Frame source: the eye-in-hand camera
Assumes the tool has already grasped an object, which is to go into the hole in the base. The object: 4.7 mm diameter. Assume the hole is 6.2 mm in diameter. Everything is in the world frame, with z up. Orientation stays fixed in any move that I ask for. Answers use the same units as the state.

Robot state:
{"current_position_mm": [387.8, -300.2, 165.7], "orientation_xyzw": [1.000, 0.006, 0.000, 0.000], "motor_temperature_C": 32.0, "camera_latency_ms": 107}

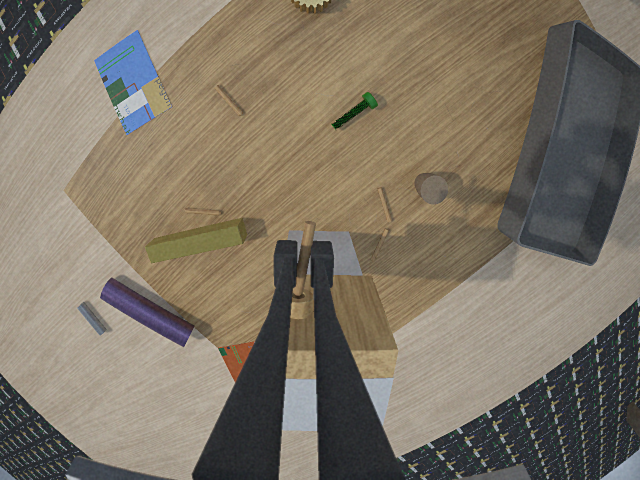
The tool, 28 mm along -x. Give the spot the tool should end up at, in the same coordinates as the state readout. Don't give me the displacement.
[359.8, -300.2, 165.7]
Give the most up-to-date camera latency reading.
107 ms
